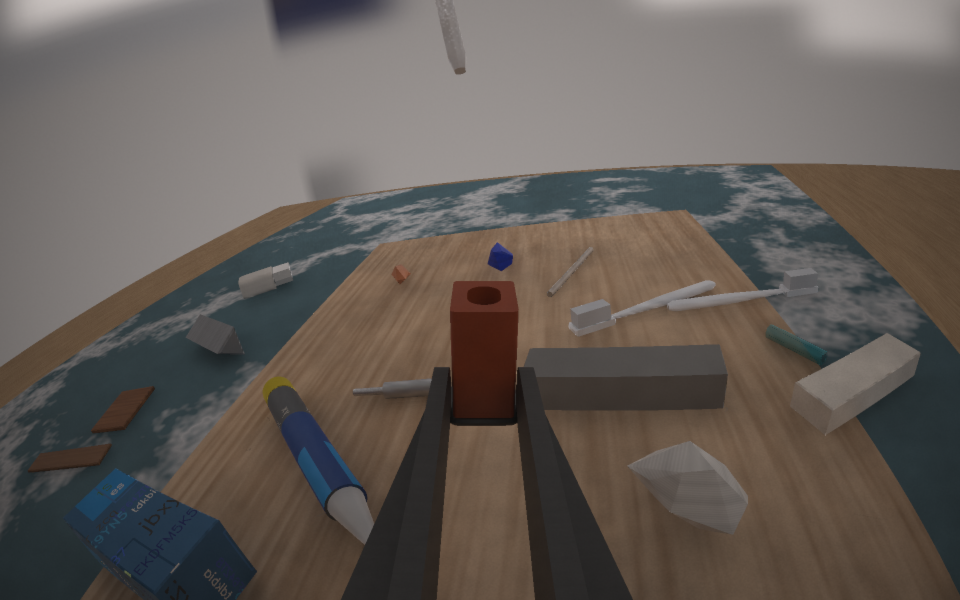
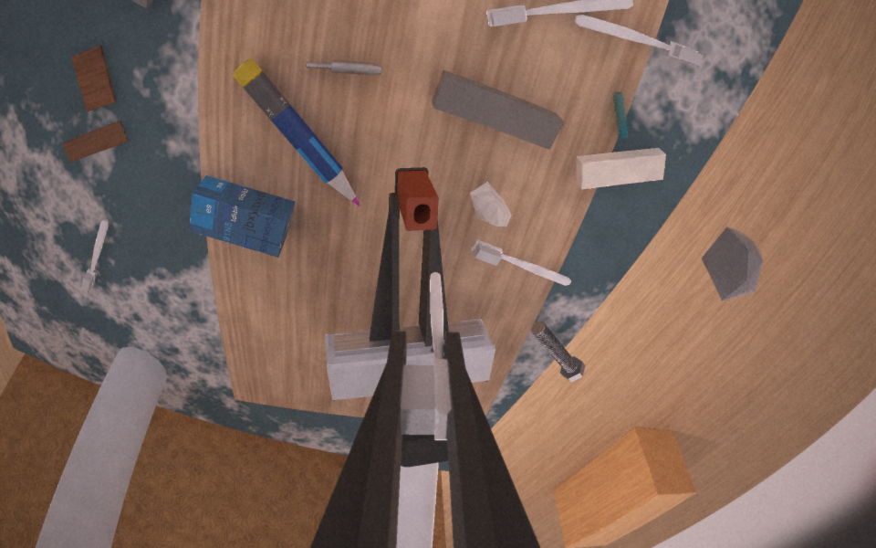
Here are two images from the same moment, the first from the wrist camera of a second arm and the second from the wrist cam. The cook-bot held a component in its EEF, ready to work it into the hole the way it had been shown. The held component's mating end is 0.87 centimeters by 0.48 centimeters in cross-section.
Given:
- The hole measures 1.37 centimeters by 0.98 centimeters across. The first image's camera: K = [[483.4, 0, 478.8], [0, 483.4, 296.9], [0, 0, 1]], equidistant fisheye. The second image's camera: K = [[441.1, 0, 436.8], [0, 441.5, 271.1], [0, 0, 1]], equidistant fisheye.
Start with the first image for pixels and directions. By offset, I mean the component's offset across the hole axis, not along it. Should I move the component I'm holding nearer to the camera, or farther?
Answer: I should move it nearer.
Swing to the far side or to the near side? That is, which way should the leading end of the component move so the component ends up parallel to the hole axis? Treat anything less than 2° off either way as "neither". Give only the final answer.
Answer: Far side
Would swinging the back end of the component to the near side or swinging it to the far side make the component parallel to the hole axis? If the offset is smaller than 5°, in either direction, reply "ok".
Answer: Near side
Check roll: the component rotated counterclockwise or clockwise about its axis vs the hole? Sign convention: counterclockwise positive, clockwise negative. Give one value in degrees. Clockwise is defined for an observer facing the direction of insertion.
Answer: 0
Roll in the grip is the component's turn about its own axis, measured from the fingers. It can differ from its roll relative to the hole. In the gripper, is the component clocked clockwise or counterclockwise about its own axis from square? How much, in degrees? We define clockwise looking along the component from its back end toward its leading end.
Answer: 0°
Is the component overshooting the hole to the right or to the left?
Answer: left
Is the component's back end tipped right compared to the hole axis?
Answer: No
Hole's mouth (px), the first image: (484, 295)
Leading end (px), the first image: (460, 71)
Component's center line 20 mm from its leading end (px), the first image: (445, 8)
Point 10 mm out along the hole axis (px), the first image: (484, 262)
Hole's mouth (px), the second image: (422, 214)
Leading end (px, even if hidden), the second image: (435, 277)
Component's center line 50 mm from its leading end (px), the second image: (437, 328)
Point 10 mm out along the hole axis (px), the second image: (425, 222)
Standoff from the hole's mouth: 63.3 mm
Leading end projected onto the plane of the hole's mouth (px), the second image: (411, 210)
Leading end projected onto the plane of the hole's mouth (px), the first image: (462, 291)
